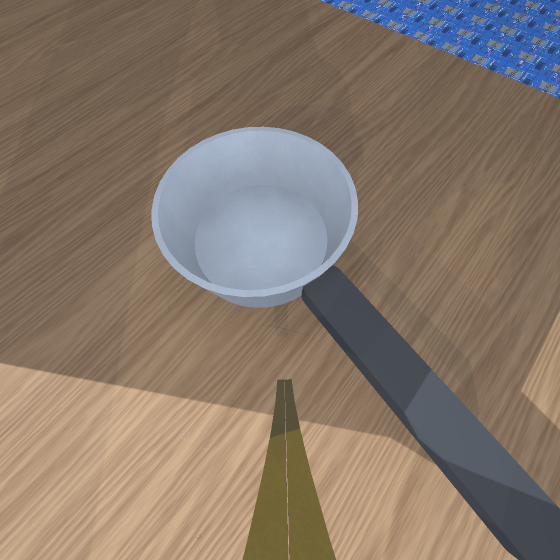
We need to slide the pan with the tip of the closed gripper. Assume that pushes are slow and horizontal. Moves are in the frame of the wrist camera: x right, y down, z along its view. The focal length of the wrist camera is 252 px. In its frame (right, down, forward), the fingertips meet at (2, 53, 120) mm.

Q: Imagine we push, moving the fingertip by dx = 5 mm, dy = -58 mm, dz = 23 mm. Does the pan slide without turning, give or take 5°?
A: No
